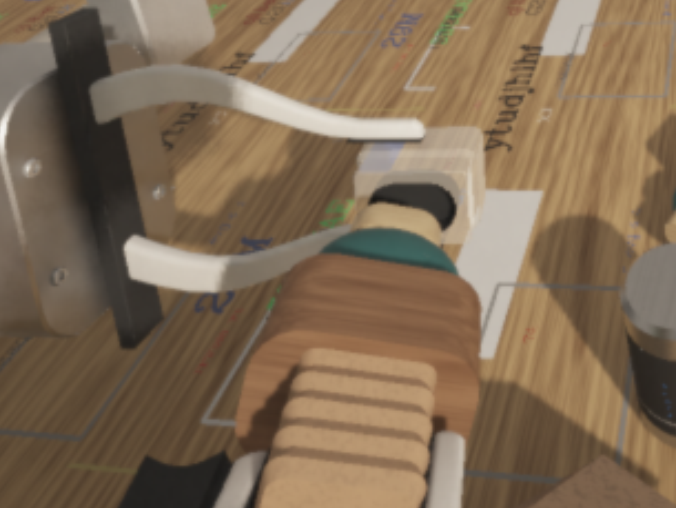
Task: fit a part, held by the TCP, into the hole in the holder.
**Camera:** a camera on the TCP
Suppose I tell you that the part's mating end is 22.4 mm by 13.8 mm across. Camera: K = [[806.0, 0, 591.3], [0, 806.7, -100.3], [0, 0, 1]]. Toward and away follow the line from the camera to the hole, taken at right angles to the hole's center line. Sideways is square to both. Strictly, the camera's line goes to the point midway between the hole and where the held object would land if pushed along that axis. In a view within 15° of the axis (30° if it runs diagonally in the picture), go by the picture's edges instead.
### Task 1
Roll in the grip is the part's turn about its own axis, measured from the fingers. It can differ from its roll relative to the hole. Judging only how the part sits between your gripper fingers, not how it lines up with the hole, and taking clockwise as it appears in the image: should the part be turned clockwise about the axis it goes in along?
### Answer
No
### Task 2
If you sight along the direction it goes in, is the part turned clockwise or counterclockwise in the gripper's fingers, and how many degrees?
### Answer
Clockwise, 16 degrees
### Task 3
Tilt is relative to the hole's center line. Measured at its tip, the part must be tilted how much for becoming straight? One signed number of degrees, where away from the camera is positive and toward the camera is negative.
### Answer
-4°
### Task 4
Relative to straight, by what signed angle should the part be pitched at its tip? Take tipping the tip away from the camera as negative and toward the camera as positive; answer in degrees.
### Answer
+4°
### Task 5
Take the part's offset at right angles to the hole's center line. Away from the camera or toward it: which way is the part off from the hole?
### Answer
toward
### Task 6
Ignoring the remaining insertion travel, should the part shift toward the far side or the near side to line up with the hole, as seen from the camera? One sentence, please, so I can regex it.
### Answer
It should shift toward the far side.
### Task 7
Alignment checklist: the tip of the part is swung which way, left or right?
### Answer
left
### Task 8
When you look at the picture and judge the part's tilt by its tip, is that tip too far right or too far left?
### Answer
The tip is too far left.
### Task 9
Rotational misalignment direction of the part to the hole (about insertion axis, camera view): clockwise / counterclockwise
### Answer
clockwise
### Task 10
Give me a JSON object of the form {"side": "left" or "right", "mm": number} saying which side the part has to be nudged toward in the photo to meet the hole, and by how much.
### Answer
{"side": "right", "mm": 1.8}
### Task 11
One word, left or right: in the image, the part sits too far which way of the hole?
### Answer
left
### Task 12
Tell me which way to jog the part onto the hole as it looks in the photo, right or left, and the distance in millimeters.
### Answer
Right, 1.8 millimeters
